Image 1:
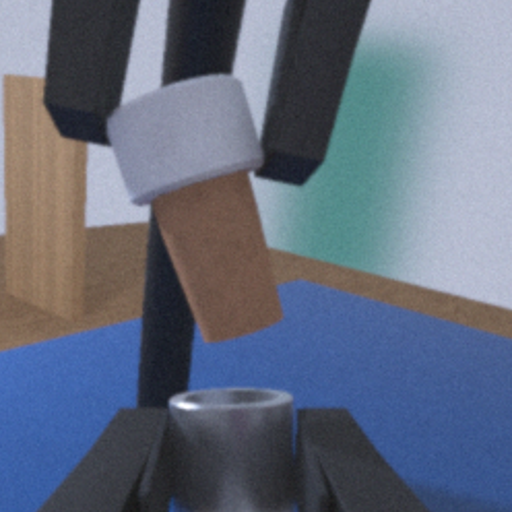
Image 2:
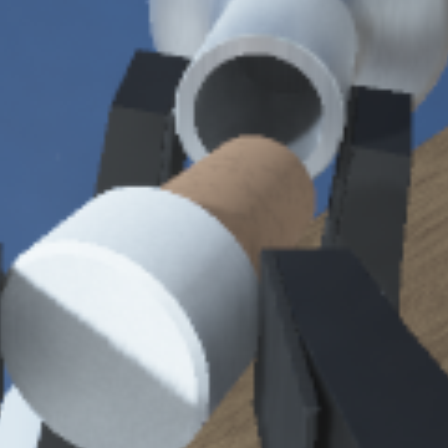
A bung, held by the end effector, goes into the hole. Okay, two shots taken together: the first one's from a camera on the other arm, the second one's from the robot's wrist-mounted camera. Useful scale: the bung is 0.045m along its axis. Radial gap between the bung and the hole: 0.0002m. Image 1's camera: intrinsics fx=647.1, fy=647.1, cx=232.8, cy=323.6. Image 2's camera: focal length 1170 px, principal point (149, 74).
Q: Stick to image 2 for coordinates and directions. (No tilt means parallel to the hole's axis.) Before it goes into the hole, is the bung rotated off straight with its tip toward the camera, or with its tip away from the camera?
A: It's rotated with its tip toward the camera.
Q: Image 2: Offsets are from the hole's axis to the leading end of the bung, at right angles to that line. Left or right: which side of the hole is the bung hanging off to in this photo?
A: right
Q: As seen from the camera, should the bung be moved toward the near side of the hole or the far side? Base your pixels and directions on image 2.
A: near
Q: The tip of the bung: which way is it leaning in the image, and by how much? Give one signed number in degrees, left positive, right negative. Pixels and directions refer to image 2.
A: -14.6°
